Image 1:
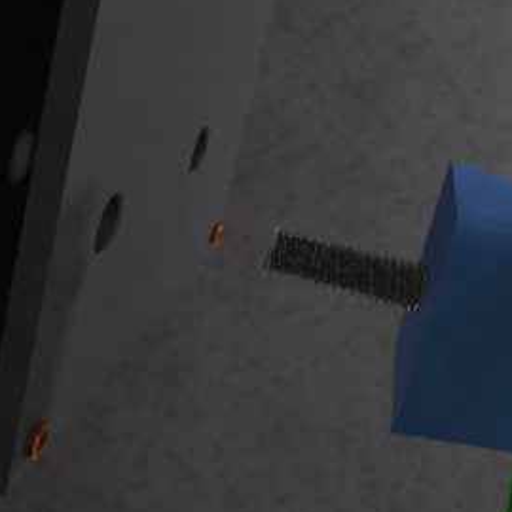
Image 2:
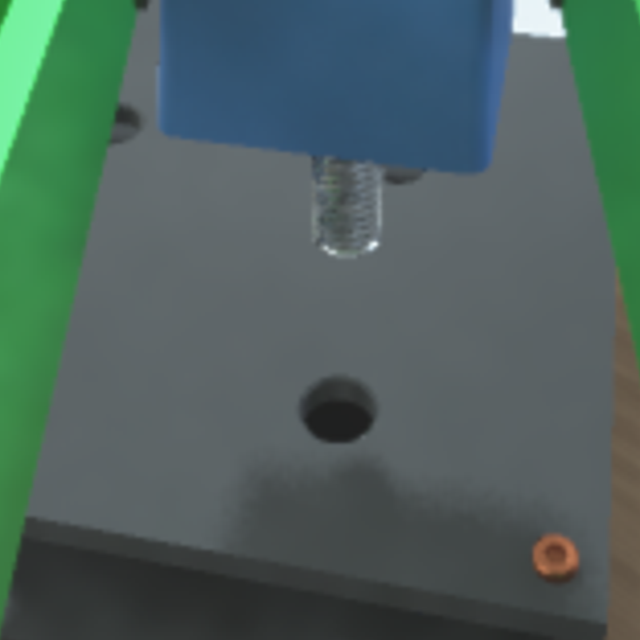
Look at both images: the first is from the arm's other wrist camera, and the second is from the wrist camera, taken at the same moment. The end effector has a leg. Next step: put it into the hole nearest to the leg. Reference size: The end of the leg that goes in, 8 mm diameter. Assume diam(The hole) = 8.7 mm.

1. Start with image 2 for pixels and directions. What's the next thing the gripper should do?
Swing the leg's tail end 5 deg closer to the camera, pivoting on its leading end. Shift the leg 1.0 mm left and 6.8 mm closer to the camera. Then guide it straight in.
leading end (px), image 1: (269, 249)
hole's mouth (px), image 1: (109, 225)
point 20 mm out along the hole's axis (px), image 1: (256, 267)
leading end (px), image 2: (346, 235)
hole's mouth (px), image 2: (338, 409)
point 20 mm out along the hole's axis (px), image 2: (337, 281)
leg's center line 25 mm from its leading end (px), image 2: (349, 45)
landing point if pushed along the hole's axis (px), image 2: (347, 361)
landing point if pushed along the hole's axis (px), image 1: (127, 208)
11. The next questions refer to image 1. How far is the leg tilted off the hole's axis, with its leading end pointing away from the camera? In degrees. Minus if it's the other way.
-4
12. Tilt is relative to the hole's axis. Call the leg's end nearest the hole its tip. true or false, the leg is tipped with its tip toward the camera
true
